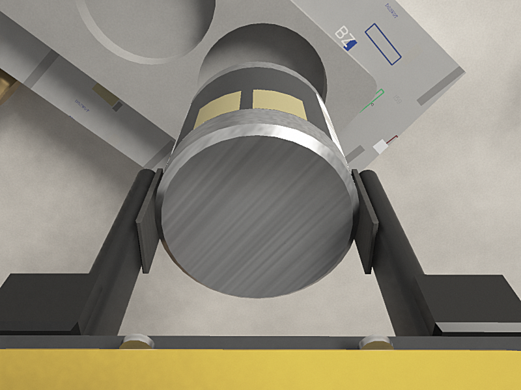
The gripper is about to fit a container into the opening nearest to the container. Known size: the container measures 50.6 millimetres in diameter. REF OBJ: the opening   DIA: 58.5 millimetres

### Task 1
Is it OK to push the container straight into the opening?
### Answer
Yes. It's lined up and straight, so push it straight in.

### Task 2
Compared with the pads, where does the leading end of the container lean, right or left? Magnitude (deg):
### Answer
0°

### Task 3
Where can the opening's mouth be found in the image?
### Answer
[262, 90]

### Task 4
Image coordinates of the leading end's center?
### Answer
[257, 131]

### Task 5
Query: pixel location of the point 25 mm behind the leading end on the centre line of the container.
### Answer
[257, 161]

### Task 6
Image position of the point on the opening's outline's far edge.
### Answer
[262, 150]

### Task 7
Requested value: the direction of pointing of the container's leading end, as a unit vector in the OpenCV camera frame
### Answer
[0.00, -0.48, 0.88]

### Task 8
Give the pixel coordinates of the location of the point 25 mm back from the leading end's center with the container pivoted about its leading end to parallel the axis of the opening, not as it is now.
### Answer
[257, 161]

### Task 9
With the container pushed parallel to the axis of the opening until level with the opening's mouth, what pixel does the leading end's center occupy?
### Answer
[257, 88]
